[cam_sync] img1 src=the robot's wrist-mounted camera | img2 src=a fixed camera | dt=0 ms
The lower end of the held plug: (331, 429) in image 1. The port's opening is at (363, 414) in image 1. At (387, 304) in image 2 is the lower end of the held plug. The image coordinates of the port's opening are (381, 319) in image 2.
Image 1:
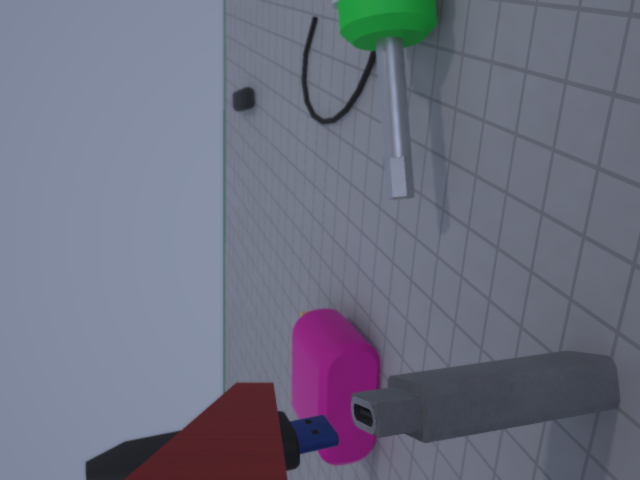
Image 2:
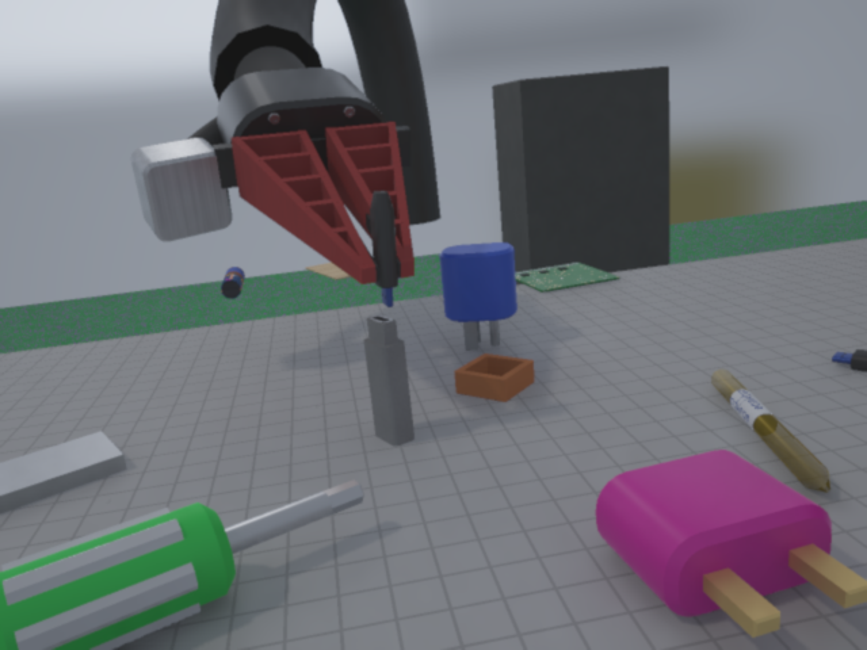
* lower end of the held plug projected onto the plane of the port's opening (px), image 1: (359, 425)
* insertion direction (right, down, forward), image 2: [0.09, 0.96, 0.28]
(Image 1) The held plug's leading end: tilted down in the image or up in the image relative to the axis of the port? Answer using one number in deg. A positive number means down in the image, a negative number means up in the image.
-2
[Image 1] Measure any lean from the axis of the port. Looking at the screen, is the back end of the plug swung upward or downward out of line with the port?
downward
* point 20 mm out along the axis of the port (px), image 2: (374, 263)
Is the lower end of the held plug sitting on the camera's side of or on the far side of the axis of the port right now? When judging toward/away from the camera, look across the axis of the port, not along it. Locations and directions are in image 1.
far side
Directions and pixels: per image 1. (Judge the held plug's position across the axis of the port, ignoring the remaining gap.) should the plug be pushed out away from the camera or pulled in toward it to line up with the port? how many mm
pulled in toward the camera, 2.6 mm
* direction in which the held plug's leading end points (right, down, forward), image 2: [0.04, 0.96, 0.27]
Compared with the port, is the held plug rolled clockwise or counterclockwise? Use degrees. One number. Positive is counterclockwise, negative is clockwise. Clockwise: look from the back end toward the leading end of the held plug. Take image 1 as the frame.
-16
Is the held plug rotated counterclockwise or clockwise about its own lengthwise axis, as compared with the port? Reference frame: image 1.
clockwise
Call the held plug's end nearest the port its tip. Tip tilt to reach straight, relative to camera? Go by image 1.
2° away from the camera.
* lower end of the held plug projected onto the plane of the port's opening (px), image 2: (389, 318)
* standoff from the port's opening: 5.1 mm
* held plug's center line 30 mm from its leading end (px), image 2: (382, 218)
